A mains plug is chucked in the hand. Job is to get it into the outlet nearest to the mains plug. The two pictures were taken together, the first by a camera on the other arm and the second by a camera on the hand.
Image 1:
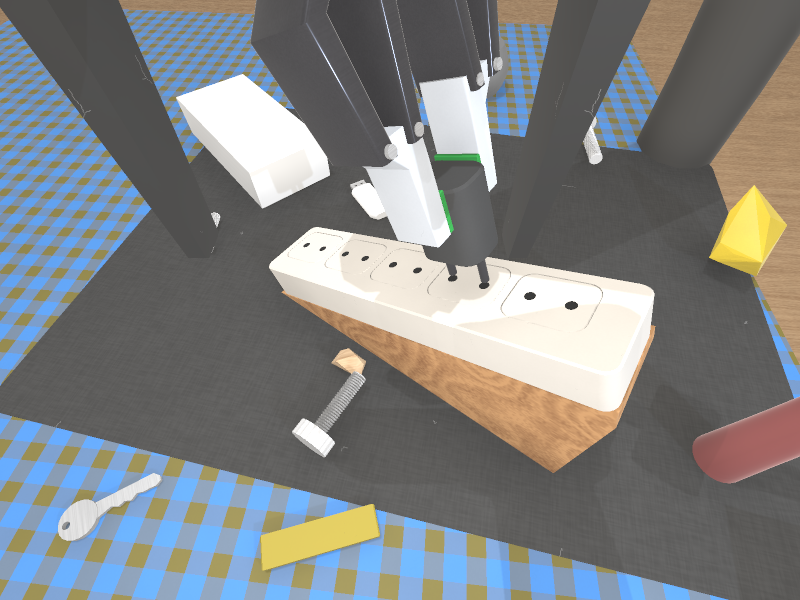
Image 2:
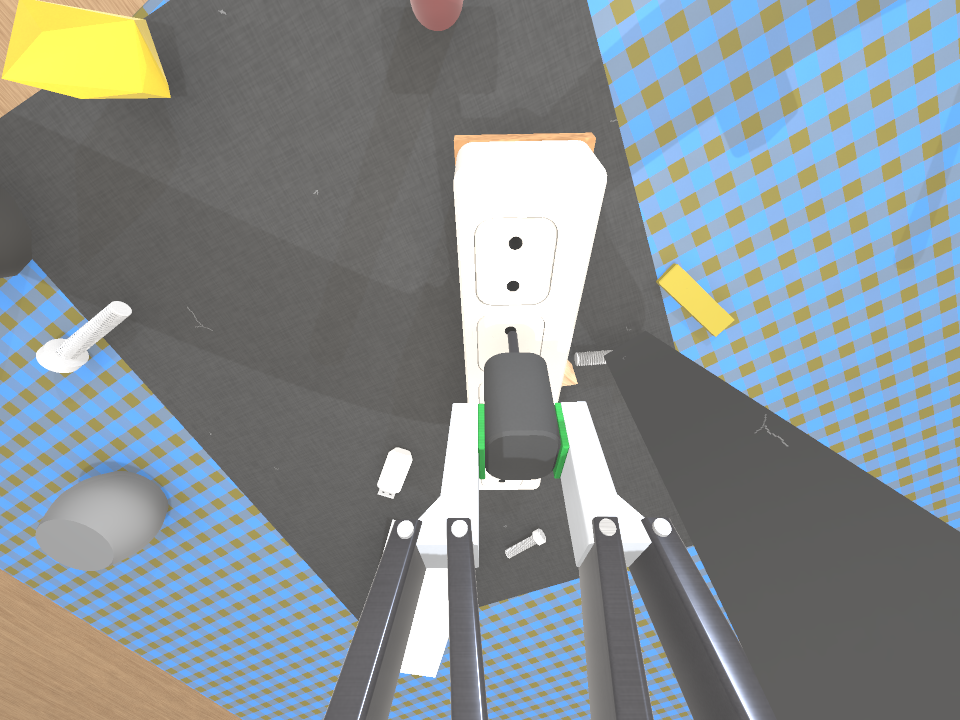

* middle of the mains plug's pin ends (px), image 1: (468, 277)
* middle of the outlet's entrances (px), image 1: (468, 281)
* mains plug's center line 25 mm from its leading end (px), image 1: (458, 237)
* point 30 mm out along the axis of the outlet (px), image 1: (454, 234)
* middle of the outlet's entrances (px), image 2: (509, 345)
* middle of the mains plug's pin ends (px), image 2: (511, 349)
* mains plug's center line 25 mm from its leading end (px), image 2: (515, 390)
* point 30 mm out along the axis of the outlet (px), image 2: (513, 394)
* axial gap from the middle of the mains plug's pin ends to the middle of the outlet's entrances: 4.2 mm
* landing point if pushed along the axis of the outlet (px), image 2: (510, 343)
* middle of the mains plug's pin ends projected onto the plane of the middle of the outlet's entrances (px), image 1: (470, 283)
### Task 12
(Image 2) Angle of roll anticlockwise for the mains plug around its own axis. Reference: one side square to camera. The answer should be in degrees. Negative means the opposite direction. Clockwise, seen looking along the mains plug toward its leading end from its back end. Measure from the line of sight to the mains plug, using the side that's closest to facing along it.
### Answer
-6
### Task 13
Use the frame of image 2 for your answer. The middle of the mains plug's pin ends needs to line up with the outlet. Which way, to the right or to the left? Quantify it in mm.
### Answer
0.7 mm left
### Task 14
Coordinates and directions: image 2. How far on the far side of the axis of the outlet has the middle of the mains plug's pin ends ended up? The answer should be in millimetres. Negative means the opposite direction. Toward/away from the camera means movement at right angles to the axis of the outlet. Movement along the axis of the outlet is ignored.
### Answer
-1.8
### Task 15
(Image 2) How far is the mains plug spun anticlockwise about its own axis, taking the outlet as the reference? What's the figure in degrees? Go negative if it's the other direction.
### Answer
0
